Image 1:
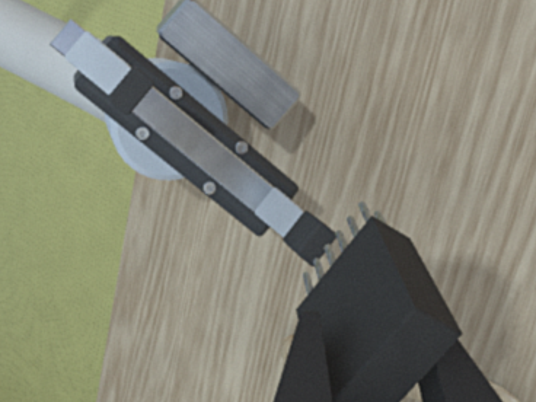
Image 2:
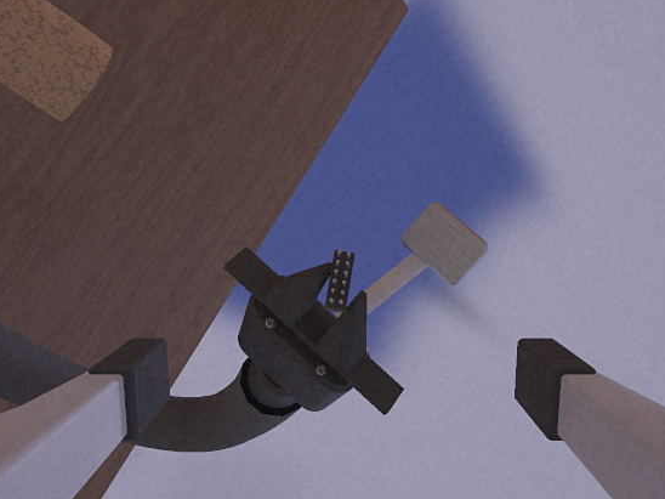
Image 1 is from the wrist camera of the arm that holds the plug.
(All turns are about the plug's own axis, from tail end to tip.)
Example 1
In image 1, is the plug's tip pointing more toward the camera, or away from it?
Away
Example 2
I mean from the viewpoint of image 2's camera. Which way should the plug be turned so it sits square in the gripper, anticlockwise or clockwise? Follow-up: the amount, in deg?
Clockwise, 32°
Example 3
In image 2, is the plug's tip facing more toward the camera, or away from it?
Toward
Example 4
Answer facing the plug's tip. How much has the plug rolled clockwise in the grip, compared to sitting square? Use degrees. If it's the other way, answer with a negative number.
-32
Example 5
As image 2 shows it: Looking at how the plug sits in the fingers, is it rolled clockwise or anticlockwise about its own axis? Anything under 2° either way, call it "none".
Anticlockwise
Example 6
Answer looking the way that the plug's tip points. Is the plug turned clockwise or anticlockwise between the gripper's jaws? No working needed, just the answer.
Clockwise
